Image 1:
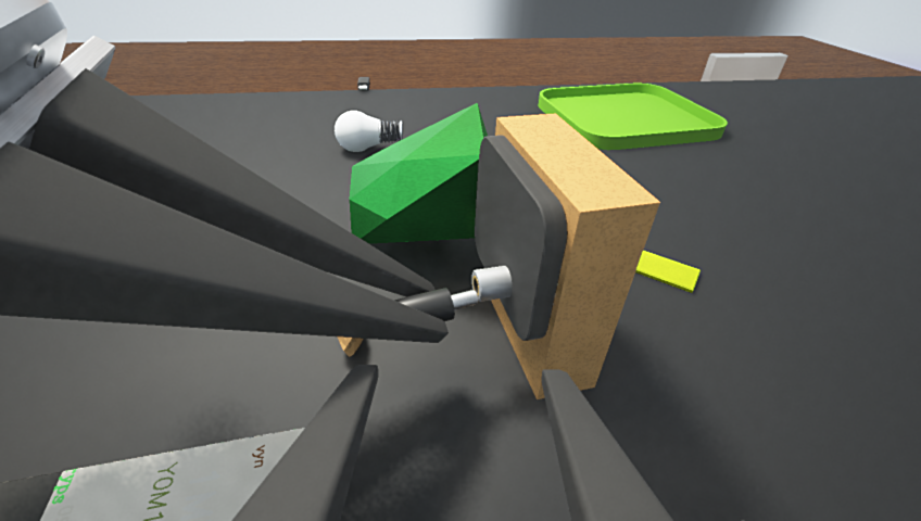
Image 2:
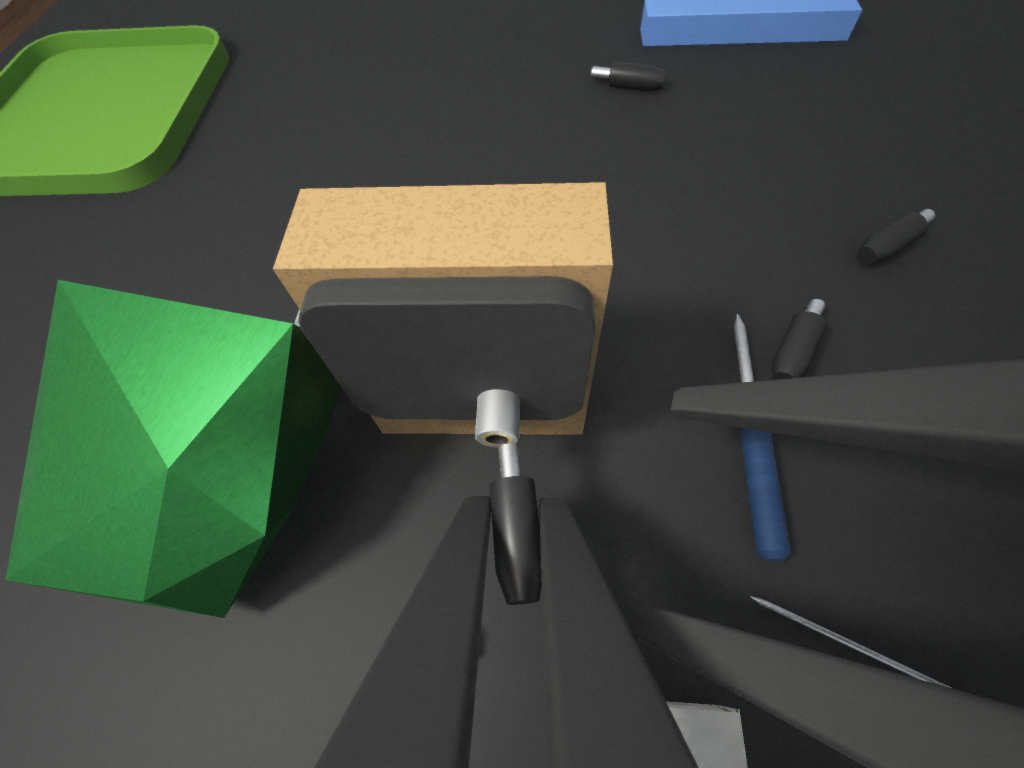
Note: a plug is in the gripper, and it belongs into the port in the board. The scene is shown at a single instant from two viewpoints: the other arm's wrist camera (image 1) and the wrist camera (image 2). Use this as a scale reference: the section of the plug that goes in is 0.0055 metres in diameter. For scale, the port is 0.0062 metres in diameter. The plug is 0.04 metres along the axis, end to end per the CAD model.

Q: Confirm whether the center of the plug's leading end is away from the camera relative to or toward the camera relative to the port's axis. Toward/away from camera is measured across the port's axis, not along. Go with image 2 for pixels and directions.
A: Away
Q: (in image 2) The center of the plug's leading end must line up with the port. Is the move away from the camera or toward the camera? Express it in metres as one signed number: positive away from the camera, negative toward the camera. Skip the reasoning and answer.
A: -0.002
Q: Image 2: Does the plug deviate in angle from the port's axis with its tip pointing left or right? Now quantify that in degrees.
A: Left, 7°
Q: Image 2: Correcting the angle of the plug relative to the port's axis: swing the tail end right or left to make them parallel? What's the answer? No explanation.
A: Left
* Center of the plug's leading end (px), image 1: (476, 296)
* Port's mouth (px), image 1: (476, 286)
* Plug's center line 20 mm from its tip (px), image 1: (425, 309)
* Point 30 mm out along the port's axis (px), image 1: (395, 298)
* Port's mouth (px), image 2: (497, 439)
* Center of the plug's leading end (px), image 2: (508, 444)
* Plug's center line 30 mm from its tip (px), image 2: (519, 559)
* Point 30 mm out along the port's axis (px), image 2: (491, 556)
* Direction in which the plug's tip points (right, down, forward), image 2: [-0.09, -0.86, 0.49]
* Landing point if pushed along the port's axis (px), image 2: (508, 443)
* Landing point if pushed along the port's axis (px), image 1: (477, 296)
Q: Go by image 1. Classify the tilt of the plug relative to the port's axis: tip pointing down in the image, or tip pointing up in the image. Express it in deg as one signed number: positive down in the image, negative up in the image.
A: -5
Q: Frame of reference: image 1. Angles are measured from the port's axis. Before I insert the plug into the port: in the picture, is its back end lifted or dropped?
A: Dropped
